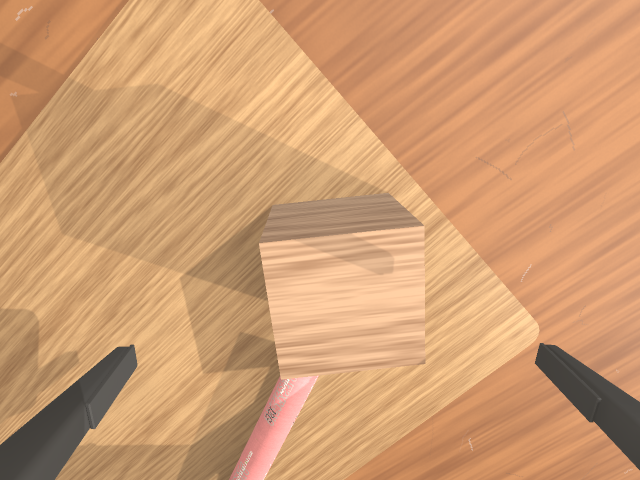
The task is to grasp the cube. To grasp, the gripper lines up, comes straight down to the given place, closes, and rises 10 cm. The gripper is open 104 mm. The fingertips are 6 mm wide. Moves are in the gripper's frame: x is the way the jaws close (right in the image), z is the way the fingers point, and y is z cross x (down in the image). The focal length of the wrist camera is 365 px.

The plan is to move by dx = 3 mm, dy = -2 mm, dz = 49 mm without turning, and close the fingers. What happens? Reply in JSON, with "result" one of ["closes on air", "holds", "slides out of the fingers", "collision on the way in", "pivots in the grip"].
{"result": "holds"}

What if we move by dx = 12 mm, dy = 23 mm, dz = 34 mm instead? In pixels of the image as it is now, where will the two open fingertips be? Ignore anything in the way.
(220, 351) and (500, 350)
